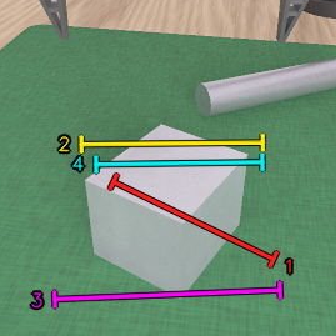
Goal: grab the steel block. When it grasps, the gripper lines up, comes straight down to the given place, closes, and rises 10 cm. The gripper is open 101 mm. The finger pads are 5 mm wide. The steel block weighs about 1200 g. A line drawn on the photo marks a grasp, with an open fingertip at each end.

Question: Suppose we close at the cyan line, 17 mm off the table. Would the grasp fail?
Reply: Yes
